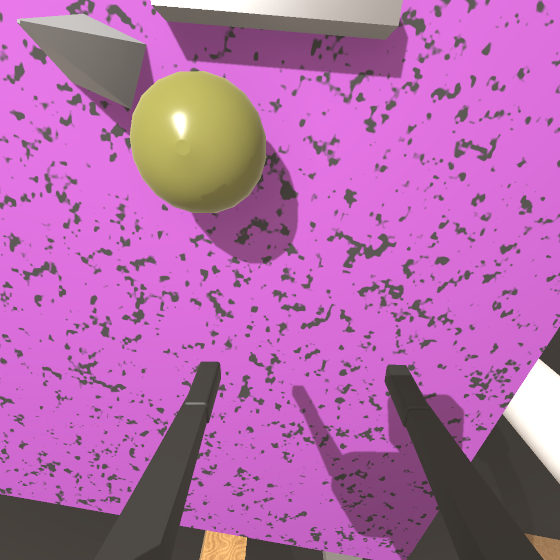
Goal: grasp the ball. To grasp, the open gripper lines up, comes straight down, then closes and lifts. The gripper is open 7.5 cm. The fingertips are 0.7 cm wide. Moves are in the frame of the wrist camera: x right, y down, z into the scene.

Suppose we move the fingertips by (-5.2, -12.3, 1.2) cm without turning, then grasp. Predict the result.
It's held firmly, and lifts cleanly.

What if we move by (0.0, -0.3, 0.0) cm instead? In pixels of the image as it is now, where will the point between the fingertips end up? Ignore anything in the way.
(302, 365)

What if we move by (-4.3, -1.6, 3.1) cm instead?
(221, 327)

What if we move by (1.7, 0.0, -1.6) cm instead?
(347, 382)

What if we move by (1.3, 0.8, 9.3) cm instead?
(311, 347)

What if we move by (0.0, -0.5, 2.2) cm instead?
(300, 350)

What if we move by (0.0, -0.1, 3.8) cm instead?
(298, 351)

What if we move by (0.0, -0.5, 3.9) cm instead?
(298, 344)
